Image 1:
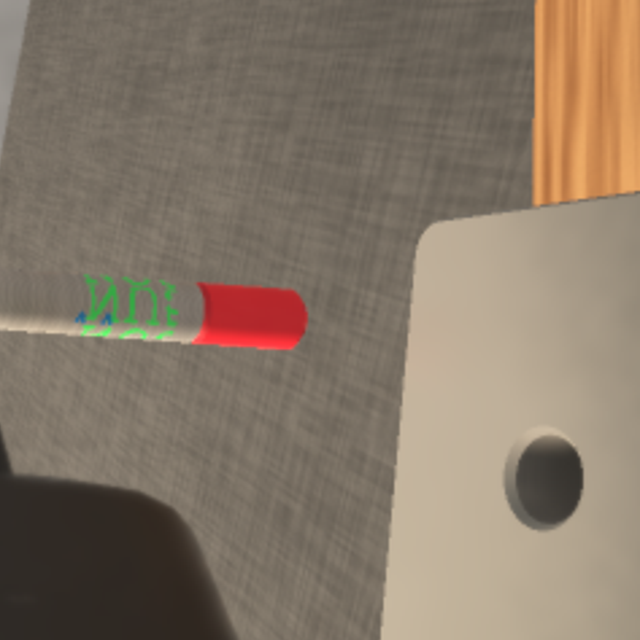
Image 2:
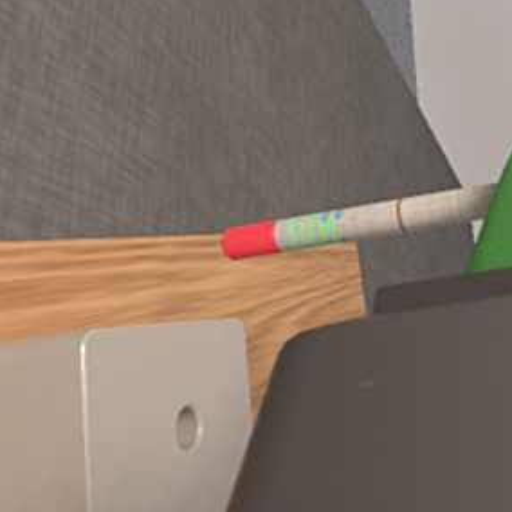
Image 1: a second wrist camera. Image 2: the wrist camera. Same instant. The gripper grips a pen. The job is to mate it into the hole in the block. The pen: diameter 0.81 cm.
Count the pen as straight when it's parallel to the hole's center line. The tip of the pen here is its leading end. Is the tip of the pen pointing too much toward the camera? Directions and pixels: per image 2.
No

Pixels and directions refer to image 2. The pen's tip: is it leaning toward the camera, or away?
away
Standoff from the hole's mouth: 3.7 mm
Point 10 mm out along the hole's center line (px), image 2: (234, 422)
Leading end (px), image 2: (229, 245)

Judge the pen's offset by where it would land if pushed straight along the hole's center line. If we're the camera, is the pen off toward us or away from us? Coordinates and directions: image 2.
away from us

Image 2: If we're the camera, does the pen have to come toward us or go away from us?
toward us
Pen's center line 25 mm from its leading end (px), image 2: (323, 229)
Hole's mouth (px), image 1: (541, 478)
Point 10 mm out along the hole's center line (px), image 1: (446, 465)
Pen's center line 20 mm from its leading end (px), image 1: (148, 309)
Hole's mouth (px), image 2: (189, 428)
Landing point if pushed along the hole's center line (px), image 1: (320, 323)
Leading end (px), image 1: (294, 319)
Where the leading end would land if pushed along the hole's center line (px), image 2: (215, 247)
